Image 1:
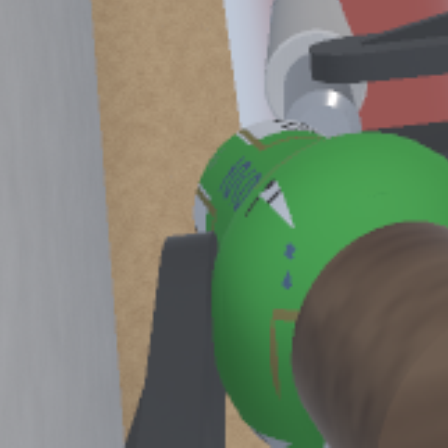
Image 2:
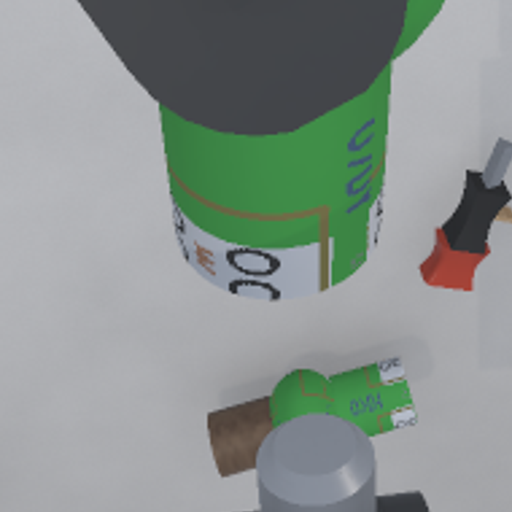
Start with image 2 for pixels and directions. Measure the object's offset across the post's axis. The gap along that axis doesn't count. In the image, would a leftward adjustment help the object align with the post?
No

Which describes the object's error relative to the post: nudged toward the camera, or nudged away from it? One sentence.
It's nudged away from the camera.

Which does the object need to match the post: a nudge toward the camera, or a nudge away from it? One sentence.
It needs a nudge toward the camera.

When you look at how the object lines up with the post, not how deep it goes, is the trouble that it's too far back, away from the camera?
Yes

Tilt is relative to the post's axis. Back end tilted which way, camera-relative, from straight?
Toward the camera.

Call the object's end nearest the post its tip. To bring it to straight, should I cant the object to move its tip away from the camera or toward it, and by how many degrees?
Tip toward the camera, 16°

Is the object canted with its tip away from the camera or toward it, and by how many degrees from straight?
Tip away from the camera, 16°
